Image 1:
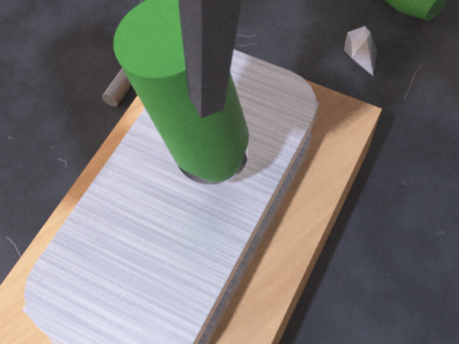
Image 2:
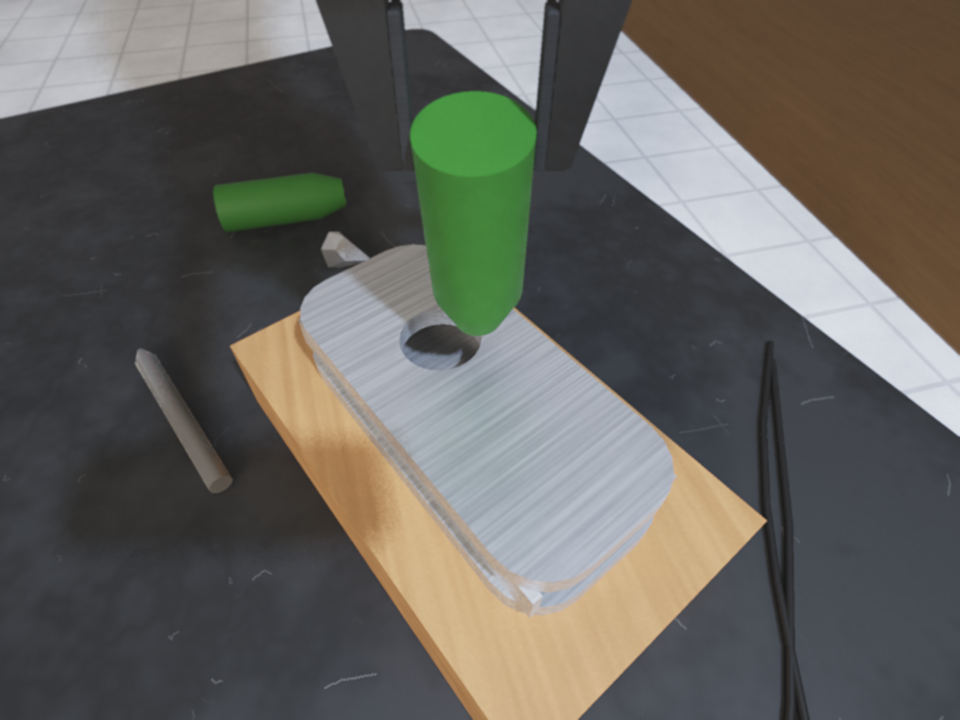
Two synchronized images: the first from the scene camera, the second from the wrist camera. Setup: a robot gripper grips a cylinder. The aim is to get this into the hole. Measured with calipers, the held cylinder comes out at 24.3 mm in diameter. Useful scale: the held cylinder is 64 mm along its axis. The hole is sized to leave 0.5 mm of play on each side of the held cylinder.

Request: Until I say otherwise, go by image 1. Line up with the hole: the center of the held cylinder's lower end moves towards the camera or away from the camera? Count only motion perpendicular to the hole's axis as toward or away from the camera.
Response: away

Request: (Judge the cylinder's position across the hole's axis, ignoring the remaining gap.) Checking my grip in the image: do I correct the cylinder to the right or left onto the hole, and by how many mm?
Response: Left, 2 mm

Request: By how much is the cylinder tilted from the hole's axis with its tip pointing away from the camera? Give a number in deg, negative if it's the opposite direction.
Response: 2

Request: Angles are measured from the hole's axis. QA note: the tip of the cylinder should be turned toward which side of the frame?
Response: Left

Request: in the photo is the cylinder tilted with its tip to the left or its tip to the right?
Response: right
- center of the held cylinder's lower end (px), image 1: [218, 162]
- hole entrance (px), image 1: [211, 152]
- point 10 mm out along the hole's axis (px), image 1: [210, 136]
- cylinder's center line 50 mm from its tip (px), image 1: [179, 70]
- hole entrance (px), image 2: [440, 338]
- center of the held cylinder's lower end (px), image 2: [478, 314]
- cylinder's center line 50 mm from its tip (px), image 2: [474, 186]
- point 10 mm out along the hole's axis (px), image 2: [438, 315]
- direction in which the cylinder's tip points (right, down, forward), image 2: [0.02, 0.50, 0.87]
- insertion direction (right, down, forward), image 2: [0.00, 0.65, 0.76]
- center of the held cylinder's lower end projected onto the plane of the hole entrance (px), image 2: [477, 343]
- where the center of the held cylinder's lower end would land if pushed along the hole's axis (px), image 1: [219, 181]

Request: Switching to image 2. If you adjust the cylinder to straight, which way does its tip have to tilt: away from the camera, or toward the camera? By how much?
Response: Toward the camera, 10 degrees

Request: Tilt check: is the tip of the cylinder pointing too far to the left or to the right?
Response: right
